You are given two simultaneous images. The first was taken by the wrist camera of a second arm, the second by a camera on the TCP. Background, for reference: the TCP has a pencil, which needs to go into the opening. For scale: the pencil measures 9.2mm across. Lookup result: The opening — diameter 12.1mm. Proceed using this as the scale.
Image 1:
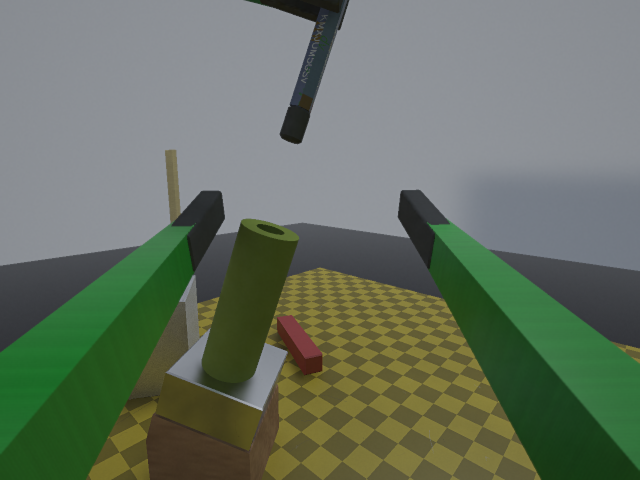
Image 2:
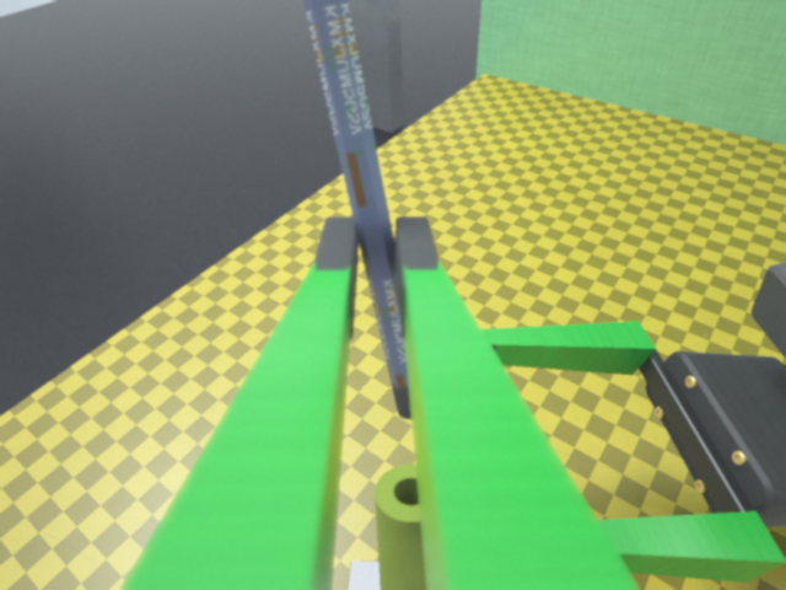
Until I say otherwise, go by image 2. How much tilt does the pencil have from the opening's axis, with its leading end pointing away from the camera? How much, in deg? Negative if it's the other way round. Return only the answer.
1

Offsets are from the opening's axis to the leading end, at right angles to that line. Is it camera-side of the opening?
Yes.

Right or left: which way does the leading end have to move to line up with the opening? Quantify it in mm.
0.8 mm left

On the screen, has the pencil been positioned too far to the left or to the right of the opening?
It has been positioned too far to the right.

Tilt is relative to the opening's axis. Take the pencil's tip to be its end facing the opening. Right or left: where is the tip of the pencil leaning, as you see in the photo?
right
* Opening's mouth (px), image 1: x=270, y=229
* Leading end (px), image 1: x=289, y=140
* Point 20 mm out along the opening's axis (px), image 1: x=284, y=183
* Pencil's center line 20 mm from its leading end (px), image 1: x=306, y=90
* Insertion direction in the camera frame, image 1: [-0.32, 0.92, 0.22]
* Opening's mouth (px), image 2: x=411, y=491
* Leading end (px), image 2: x=412, y=411
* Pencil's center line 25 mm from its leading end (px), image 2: x=398, y=343
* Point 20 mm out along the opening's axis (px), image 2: x=410, y=446
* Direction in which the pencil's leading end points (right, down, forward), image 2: [0.18, 0.88, 0.45]
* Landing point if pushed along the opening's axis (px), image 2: x=413, y=497
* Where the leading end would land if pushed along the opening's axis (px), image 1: x=263, y=227

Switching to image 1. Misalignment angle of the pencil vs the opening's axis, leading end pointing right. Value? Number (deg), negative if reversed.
-1

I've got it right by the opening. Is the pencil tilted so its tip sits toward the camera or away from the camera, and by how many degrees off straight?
Tip toward the camera, 9°

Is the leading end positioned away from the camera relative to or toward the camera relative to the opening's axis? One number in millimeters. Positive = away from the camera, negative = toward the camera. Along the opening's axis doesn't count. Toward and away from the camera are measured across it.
-0.2
